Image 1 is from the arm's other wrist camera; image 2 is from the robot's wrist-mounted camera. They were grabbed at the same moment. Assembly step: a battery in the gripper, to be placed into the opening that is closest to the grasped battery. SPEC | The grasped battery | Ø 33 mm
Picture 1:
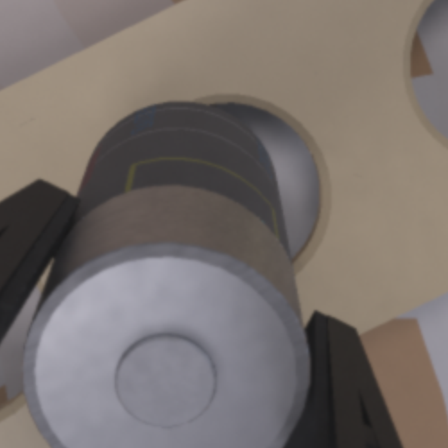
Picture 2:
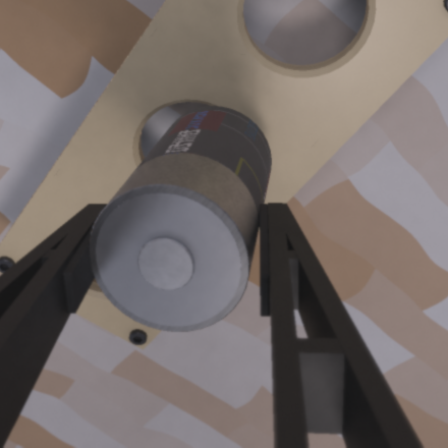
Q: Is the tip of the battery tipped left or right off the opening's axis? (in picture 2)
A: Right
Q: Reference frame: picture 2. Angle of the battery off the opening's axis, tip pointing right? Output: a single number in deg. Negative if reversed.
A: 7.1
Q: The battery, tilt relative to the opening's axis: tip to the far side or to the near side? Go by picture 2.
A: Far side
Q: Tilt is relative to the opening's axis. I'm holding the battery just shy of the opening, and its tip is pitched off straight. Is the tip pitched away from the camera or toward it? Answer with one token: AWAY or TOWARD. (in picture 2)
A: AWAY
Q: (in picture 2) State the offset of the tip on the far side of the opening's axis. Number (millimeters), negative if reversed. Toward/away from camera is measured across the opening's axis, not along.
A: -3.6
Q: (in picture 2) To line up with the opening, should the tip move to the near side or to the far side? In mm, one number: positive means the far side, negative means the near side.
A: 3.6
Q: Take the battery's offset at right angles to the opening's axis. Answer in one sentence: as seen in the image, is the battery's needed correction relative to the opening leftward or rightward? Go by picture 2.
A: Its needed correction is leftward.
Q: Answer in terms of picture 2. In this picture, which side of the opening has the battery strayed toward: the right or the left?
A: It has strayed toward the right.
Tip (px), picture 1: (180, 194)
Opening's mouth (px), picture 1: (227, 198)
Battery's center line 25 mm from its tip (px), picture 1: (175, 253)
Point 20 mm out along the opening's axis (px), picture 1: (230, 214)
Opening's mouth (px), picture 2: (191, 153)
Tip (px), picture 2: (215, 159)
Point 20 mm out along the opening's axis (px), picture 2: (184, 189)
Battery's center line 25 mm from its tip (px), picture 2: (200, 192)
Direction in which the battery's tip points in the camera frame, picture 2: [0.18, -0.31, 0.94]
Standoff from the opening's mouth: 7.6 mm
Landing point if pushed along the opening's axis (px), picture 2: (217, 147)
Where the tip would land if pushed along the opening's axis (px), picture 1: (181, 189)
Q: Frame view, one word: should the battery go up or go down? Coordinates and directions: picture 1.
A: down
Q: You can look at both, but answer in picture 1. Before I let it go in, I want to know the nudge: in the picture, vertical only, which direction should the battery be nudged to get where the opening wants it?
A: Down
